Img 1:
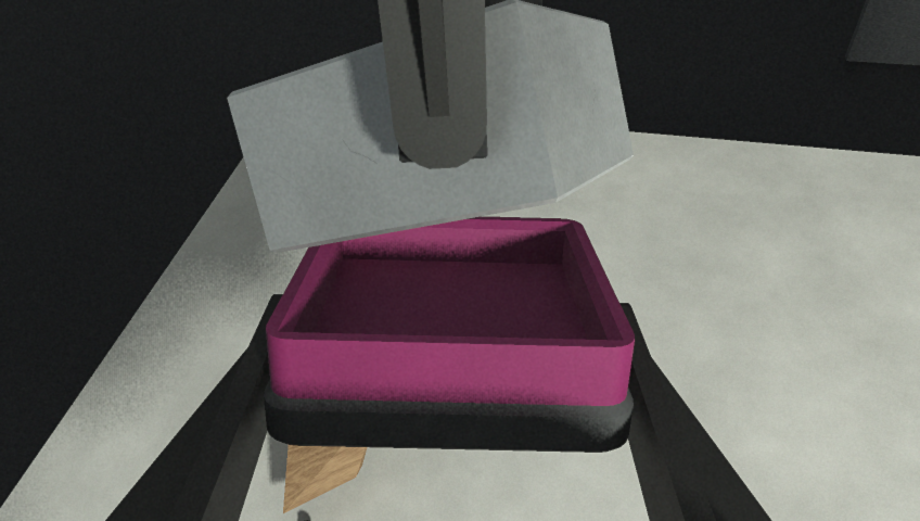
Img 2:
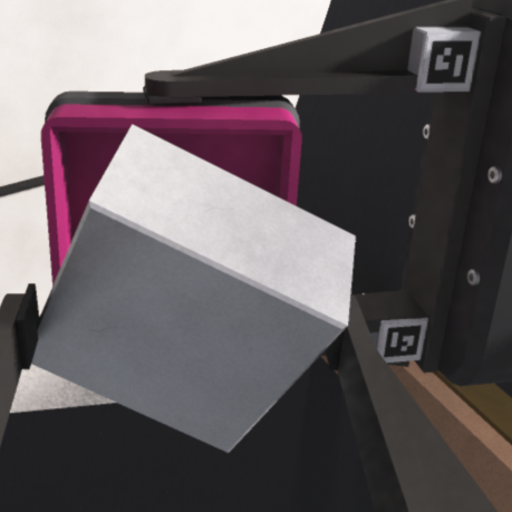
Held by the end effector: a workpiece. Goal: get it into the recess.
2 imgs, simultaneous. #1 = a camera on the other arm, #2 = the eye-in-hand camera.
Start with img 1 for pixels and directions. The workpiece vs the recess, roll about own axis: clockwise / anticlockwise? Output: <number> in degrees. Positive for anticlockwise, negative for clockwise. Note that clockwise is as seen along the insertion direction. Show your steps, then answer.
Across its leading end, its midline runs from [358, 223] to [599, 177]
Matched to the recess, that would run from [337, 232] to [601, 171]
So it's rolled about 24° clockwise
Answer: -24
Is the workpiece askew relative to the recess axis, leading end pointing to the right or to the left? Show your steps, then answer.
Leading end at [468, 202]
10 mm back along its center line: [457, 155]
If it were straight, that would be at [469, 156]
The difference has a component of 12.4 px to the left
At about 4.83 px/mm, that's 12.4 / 4.83 = 2.6 mm
Its rear end leans asin(2.6 / 10) = 15° that way, so its leading end points to the right
Answer: right
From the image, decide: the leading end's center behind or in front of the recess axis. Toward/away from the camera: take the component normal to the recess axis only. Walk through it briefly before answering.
Img 1: leading end at [468, 202], recess at [452, 266]
Img 2: leading end at [197, 257], recess at [171, 237]
Let g be the gap along the axis, d the offset away from img 1's camera, and s the offset to the right in img 1
s ≈ 3.0 mm
In img 1 it looks 13.6 mm out along the axis: 0.92 g + 0.4 d = 13.6
In img 2 it looks 7.0 mm across the axis (right is positive): -1.0 d - 0.02 s = 7.0
Solving: g = 17.9 mm, d = -7.1 mm
Answer: in front
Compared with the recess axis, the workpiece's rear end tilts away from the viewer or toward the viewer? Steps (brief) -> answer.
If it were straight, the workpiece would be seen about 72° from end-on
It's seen about 85° from end-on
Its rear end leans 85 - 72 = 13° away from the viewer, so its leading end points toward the viewer
Answer: away
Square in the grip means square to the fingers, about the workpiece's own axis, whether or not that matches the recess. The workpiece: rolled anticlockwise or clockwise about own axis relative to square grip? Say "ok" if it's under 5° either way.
clockwise
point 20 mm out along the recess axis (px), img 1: [454, 182]
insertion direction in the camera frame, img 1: [-0.03, 0.92, 0.38]
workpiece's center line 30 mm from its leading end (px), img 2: [169, 342]
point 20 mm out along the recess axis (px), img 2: [170, 270]
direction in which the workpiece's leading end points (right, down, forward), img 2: [0.21, -0.63, 0.75]
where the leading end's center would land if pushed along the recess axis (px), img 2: [196, 228]
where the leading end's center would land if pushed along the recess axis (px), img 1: [465, 279]
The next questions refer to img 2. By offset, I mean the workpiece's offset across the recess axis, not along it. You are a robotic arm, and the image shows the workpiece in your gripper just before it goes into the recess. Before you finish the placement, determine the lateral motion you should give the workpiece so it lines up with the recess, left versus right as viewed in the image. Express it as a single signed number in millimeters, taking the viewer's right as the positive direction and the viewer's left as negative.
-7.2 mm
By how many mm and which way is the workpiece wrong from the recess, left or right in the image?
7.2 mm right
